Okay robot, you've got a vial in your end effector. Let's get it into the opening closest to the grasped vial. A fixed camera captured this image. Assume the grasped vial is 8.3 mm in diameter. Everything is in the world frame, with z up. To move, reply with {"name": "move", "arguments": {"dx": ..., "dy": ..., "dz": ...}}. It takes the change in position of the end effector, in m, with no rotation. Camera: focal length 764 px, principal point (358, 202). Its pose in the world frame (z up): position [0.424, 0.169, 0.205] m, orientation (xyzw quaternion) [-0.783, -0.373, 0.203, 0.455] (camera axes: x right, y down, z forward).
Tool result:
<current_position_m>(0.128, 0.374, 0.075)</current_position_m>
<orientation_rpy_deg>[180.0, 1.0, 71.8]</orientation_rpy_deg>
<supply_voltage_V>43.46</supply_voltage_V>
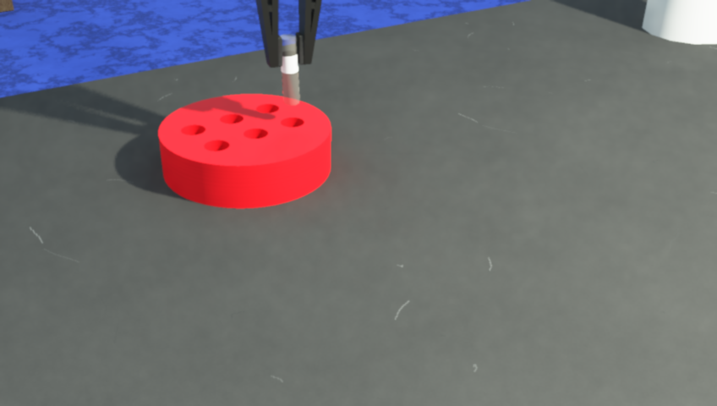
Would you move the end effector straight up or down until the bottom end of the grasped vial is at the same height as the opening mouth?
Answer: {"name": "move", "arguments": {"dx": 0.000, "dy": 0.000, "dz": -0.011}}
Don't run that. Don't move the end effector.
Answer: {"name": "move", "arguments": {"dx": 0.000, "dy": 0.000, "dz": 0.000}}
